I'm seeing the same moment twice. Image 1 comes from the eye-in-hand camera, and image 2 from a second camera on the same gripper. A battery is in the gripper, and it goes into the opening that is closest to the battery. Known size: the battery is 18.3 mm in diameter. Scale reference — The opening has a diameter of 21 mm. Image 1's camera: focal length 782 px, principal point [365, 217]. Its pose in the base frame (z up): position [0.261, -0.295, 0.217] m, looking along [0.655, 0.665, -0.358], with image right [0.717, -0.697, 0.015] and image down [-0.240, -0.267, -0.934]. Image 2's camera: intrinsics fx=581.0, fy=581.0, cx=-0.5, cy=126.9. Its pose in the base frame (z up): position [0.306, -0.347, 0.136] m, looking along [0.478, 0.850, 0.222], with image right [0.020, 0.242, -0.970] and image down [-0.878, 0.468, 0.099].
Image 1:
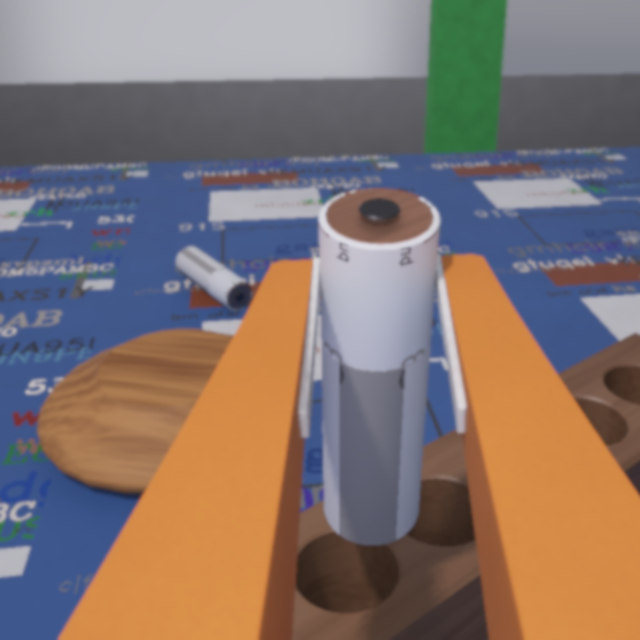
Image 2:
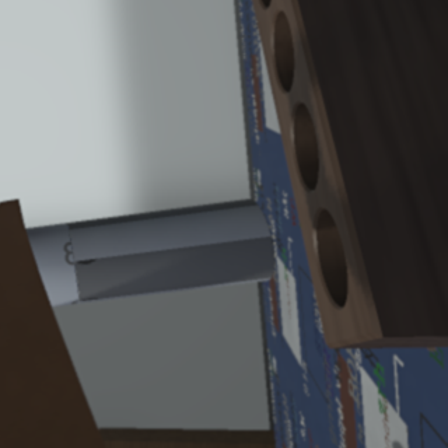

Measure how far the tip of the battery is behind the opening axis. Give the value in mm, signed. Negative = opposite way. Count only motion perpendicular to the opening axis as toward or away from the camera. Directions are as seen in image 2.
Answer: -1

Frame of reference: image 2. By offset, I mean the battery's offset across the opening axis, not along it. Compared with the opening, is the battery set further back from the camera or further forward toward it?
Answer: Further forward

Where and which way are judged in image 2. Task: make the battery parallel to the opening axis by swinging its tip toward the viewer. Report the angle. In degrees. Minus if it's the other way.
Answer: 8.2

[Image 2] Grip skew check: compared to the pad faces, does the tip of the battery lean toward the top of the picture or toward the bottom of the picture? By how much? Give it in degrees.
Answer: 2.9° down
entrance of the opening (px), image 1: [346, 567]
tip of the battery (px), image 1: [371, 505]
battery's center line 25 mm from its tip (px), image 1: [374, 410]
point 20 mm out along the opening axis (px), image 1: [346, 485]
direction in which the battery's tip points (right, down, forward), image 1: [-0.02, 0.86, 0.50]
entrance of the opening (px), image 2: [329, 257]
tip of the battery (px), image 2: [258, 238]
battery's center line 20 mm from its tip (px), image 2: [169, 250]
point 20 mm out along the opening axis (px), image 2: [233, 261]
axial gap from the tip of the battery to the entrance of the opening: 14 mm
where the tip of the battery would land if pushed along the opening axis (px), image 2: [326, 235]
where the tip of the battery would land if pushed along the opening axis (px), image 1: [370, 562]

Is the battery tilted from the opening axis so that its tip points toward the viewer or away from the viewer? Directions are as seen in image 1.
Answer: away

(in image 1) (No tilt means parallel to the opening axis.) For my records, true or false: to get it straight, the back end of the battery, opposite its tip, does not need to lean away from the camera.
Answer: False

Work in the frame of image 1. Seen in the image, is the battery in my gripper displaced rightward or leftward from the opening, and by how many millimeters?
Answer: Rightward, 5 mm

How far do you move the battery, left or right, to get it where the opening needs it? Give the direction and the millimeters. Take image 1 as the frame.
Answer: 5 mm left
